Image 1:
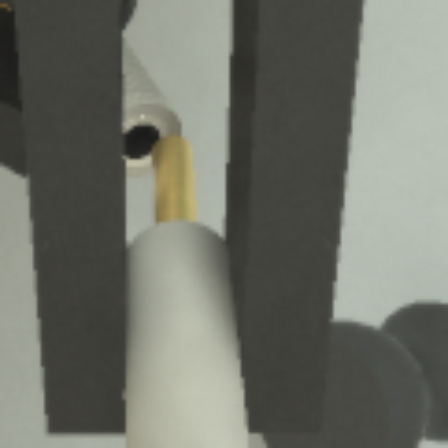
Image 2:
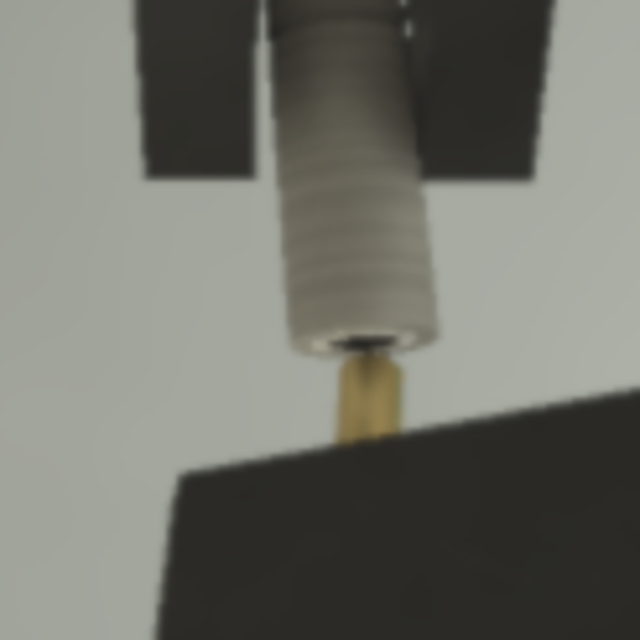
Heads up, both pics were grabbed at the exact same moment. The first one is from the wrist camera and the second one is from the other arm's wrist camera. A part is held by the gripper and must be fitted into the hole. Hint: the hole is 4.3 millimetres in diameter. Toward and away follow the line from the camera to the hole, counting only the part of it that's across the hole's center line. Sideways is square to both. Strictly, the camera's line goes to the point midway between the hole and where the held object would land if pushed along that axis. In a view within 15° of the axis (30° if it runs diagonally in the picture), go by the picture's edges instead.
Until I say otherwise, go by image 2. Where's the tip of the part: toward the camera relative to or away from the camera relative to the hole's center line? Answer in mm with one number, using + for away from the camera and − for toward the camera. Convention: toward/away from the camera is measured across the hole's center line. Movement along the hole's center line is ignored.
3.4
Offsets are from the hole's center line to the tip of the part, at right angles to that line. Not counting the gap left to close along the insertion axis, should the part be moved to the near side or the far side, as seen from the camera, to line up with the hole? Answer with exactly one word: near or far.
near
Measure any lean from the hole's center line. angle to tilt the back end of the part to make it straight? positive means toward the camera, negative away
-18.3°
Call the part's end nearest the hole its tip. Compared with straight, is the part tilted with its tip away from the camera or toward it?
It's tilted with its tip away from the camera.
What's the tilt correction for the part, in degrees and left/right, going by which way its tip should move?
7.6° left
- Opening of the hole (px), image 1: (139, 141)
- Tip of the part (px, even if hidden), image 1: (172, 148)
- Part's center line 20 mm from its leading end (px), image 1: (178, 276)
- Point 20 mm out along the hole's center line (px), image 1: (217, 264)
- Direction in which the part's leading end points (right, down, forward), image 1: [0.02, -0.61, 0.79]
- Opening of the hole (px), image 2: (364, 342)
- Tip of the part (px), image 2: (372, 363)
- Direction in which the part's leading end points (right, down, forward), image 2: [0.11, -0.73, 0.67]
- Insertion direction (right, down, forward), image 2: [-0.06, -0.90, 0.43]
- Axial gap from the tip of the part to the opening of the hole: 0.6 mm
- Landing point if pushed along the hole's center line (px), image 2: (371, 353)
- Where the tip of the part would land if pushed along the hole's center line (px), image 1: (169, 144)
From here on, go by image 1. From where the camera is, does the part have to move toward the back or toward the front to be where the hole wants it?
front
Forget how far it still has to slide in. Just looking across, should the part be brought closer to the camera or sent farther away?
closer
